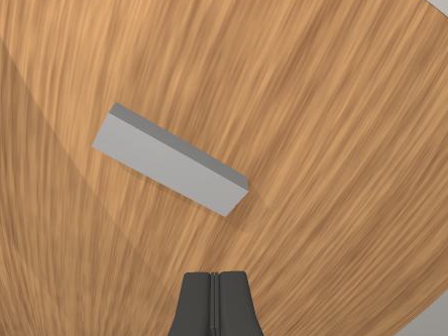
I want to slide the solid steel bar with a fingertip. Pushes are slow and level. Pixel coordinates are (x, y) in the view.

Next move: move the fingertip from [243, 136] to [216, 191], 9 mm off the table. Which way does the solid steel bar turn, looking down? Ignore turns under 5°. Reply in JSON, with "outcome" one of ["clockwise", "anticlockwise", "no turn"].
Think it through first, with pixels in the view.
In the view, it goes mostly down.
The center of mass is at [172, 161].
The push's line passes right of the center of mass.
Pushing down, right of the center of mass, turns it clockwise.
Answer: {"outcome": "clockwise"}
